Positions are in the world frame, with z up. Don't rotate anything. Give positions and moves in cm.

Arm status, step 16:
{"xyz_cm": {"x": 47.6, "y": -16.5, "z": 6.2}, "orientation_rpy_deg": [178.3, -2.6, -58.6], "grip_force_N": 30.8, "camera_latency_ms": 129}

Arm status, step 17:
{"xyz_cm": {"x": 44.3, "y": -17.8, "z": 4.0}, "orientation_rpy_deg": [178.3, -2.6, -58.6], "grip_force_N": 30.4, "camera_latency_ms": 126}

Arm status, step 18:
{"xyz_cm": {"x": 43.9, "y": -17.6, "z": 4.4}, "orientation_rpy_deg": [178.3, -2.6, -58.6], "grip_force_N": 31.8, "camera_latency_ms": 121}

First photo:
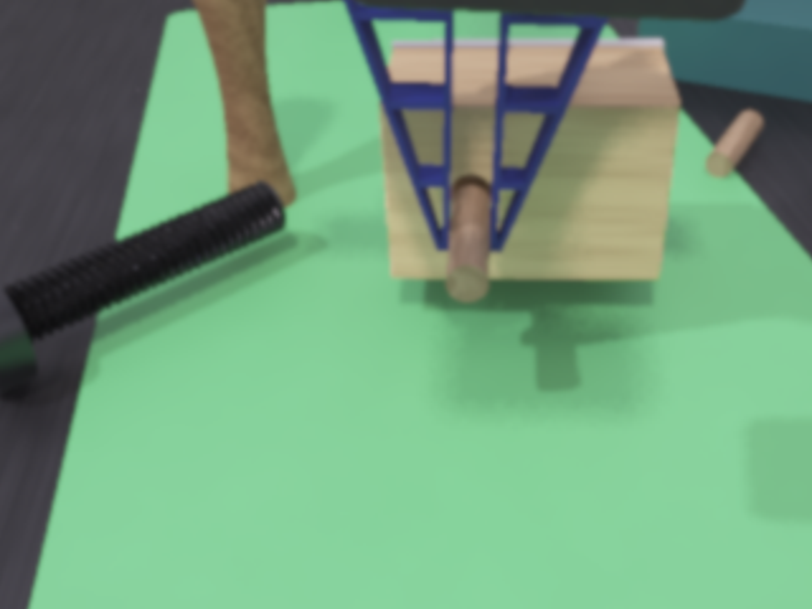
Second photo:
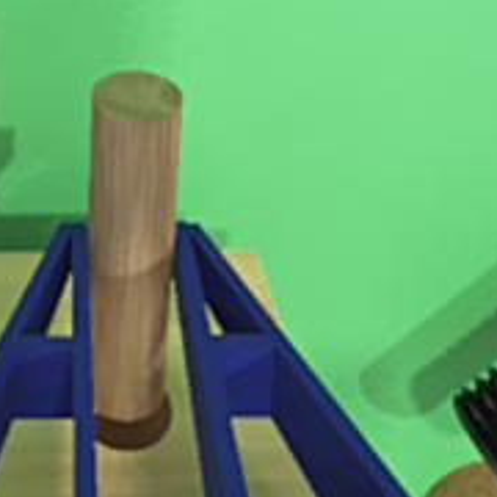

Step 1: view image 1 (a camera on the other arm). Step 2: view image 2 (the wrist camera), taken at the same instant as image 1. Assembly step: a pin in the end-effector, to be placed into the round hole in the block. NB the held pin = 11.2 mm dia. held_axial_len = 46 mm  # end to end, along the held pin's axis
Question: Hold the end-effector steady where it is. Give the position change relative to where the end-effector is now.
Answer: {"x": 0.0, "y": 0.0, "z": 0.0}
